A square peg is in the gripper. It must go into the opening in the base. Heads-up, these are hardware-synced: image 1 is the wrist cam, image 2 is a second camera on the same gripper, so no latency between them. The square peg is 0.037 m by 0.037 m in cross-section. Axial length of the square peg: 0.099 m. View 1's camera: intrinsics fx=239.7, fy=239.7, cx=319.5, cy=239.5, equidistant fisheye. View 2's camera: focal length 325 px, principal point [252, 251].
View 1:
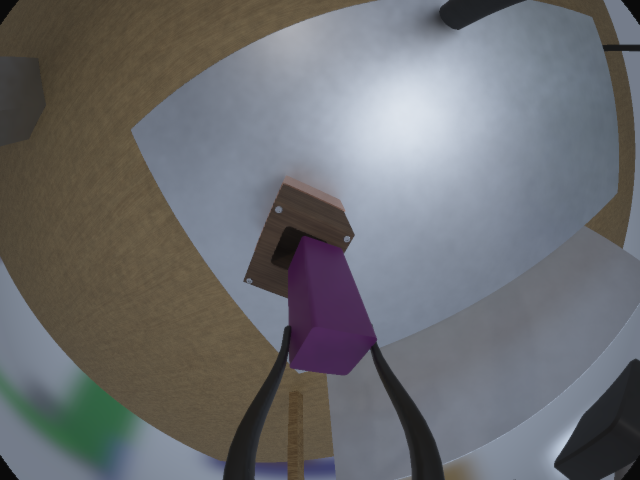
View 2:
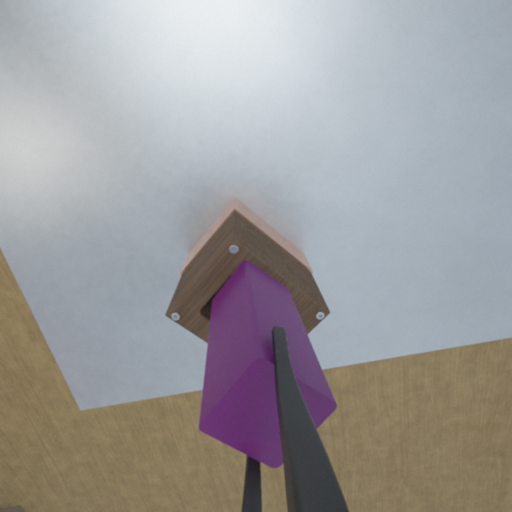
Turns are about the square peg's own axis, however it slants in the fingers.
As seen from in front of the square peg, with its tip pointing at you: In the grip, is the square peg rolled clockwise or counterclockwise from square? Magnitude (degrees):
26° counterclockwise
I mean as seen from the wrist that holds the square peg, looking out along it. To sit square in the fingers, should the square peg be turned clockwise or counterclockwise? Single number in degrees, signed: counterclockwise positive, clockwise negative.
+26
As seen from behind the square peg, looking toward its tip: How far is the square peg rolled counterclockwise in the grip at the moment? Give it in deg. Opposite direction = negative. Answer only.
-26
